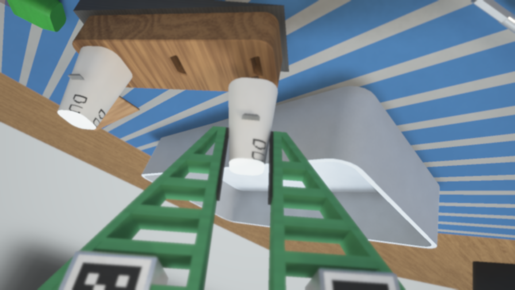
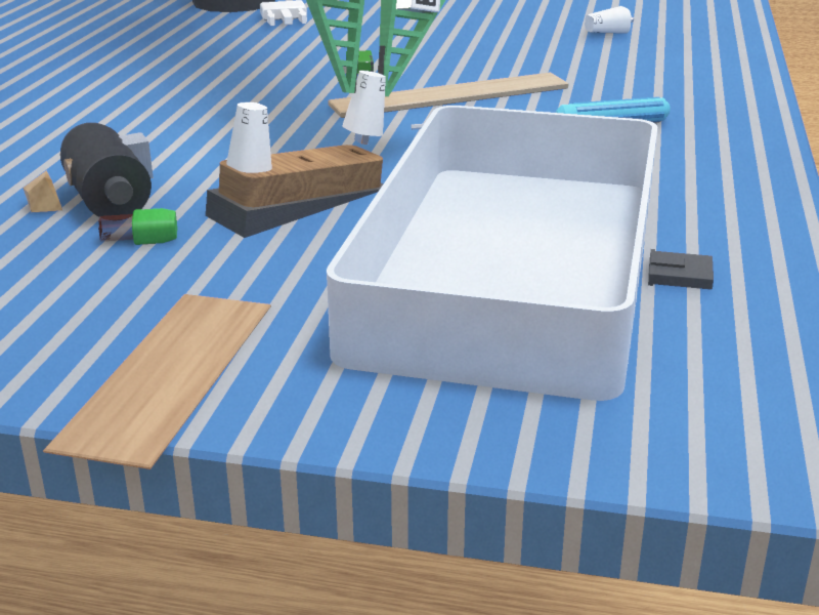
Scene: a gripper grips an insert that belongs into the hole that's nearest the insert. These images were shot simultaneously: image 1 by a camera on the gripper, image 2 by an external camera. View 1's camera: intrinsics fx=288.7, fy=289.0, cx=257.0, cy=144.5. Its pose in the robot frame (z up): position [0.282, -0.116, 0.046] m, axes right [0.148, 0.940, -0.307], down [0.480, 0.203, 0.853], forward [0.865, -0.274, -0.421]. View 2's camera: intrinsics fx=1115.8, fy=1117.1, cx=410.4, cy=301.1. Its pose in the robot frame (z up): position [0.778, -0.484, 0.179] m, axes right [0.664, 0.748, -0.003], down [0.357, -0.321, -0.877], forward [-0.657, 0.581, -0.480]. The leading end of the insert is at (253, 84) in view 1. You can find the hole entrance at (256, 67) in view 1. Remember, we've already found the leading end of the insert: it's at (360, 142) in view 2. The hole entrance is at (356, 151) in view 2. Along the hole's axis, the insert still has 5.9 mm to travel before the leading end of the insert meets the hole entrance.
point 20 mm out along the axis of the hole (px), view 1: (246, 110)
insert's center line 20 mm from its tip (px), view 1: (249, 129)
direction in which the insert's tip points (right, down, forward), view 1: [0.06, -0.88, 0.47]
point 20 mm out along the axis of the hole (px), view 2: (360, 113)
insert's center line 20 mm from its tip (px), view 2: (367, 102)
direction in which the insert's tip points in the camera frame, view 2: [-0.19, 0.93, 0.32]
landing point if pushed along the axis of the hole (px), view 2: (359, 153)
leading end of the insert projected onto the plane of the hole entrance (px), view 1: (256, 72)
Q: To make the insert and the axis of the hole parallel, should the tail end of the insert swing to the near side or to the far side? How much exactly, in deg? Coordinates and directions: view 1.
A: 1.7° to the far side
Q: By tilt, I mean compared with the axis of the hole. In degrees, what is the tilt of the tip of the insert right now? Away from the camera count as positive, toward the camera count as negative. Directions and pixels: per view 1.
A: +1.7°
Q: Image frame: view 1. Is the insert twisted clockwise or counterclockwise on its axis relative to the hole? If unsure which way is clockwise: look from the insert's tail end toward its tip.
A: clockwise
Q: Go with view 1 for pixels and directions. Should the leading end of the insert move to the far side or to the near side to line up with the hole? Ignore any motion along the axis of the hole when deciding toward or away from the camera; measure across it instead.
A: near side
